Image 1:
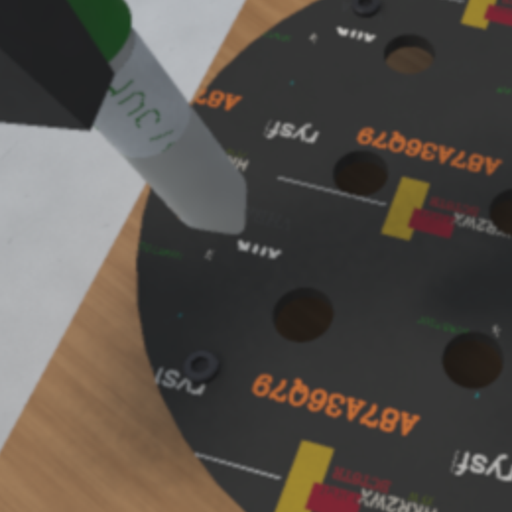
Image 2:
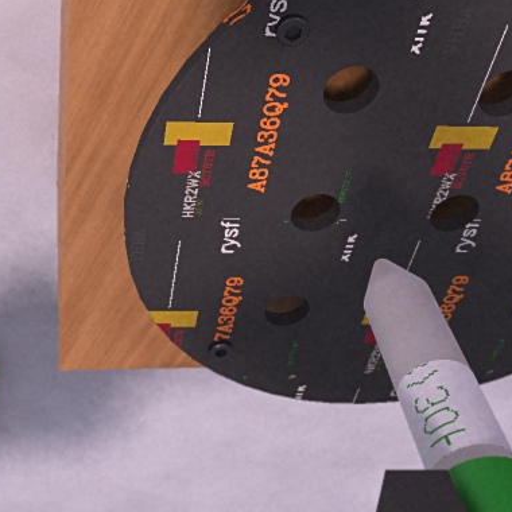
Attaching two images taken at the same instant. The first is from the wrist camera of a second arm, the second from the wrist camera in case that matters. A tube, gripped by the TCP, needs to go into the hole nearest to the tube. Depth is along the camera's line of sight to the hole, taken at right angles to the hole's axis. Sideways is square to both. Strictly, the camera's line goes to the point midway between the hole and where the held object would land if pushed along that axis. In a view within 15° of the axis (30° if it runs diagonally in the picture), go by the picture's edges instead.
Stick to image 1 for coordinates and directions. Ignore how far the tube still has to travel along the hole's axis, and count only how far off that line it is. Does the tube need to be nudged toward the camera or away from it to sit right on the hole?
Away from it
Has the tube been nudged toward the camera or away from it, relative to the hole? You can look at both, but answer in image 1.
Toward it
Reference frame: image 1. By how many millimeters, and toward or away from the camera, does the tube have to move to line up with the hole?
7.2 mm away from the camera.
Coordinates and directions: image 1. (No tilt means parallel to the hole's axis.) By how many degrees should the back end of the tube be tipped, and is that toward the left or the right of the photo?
11°, toward the right.
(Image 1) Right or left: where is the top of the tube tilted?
left
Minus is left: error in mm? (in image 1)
-5.1 mm
